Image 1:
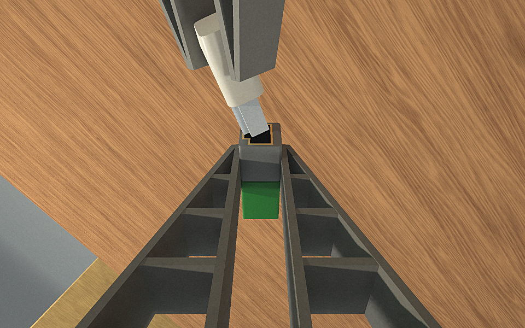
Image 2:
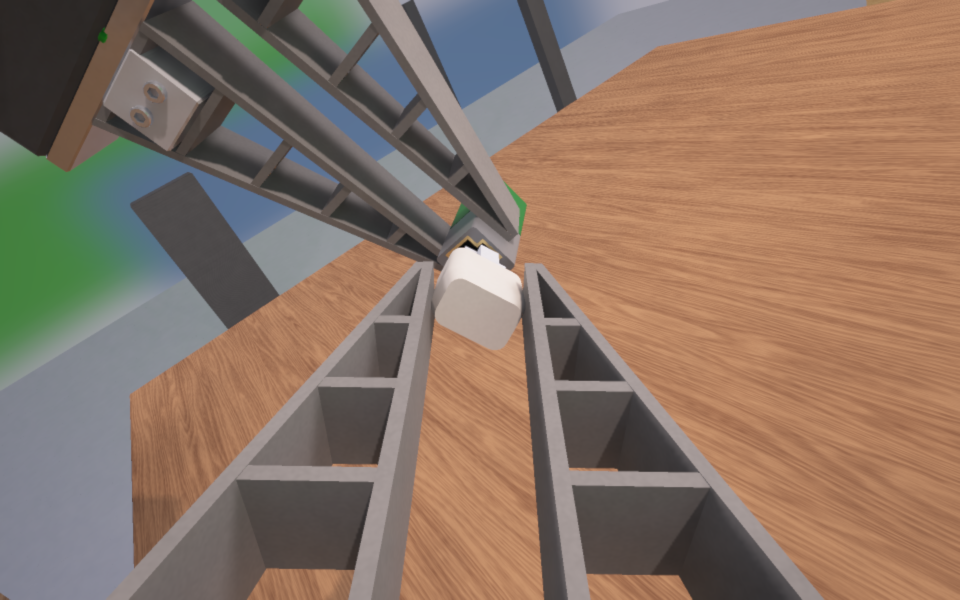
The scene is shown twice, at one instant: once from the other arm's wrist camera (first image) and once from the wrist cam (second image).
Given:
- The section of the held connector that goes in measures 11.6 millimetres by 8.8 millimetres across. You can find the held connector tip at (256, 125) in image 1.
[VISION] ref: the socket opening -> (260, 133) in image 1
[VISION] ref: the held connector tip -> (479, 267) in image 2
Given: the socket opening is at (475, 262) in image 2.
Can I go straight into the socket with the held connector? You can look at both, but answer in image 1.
No. Swing the held connector's tail end 18 degrees right and 6 degrees away from the camera, pivoting on its tip. Roll it 17 degrees clockwise, as seen from its tail end. Shift the held connector 1.5 mm right and 0.8 mm toward the camera. Then push it straight in.
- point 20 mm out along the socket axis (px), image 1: (260, 81)
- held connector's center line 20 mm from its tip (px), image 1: (236, 77)
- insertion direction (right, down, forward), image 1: [0.00, 0.78, 0.62]
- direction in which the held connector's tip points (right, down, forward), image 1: [0.30, 0.68, 0.67]
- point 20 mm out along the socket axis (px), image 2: (461, 305)
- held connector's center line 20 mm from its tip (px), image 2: (478, 289)
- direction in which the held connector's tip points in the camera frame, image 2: [0.01, -0.30, 0.95]
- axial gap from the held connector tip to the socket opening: 3.1 mm
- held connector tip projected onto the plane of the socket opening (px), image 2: (481, 261)
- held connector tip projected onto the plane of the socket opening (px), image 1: (256, 132)
